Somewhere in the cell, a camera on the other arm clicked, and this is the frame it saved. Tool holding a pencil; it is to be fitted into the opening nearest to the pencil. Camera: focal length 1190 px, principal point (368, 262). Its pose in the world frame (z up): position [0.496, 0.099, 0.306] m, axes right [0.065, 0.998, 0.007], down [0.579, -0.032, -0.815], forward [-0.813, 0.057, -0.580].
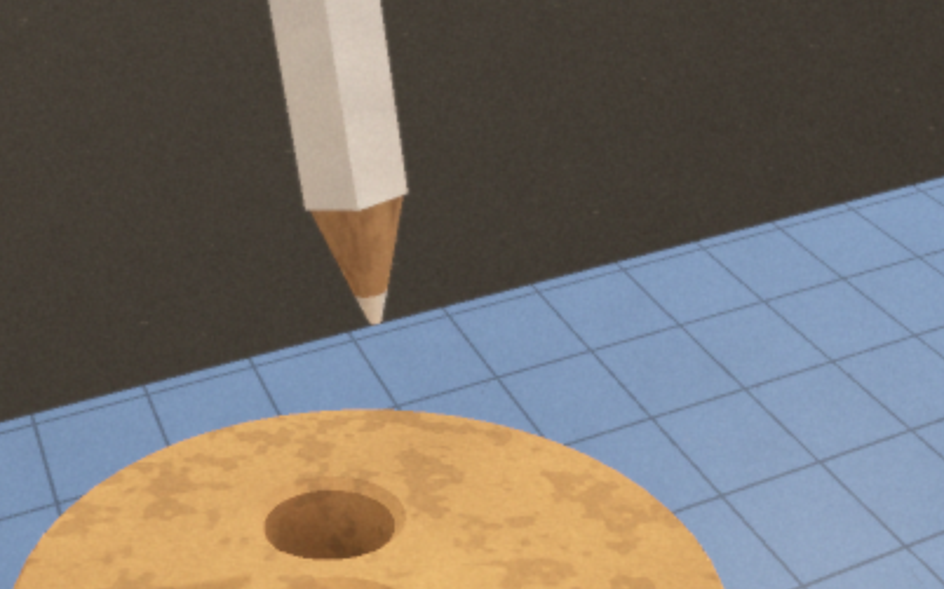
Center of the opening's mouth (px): (329, 515)
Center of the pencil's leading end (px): (375, 322)
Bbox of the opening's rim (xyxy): [263, 481, 395, 553]
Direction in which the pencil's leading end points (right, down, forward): [0.15, 0.92, 0.35]
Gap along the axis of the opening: 20.8 mm
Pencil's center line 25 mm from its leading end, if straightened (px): (376, 59)
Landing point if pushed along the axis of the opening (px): (374, 511)

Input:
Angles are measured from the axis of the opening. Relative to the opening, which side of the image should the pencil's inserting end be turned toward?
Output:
Left

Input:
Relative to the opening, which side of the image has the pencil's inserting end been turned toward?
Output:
Right

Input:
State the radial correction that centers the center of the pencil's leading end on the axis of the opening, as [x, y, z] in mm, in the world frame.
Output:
[0.4, -4.5, 0.2]

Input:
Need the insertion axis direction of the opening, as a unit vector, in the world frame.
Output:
[0.26, -0.01, -0.97]

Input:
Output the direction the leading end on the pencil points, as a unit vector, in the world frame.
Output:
[0.26, 0.14, -0.96]

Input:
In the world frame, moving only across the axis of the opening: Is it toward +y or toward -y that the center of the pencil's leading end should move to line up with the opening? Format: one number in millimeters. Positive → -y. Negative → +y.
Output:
4.5

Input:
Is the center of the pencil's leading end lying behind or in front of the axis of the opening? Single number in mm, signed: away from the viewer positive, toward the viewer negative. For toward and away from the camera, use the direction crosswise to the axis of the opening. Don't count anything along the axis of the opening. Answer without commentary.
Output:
0.7
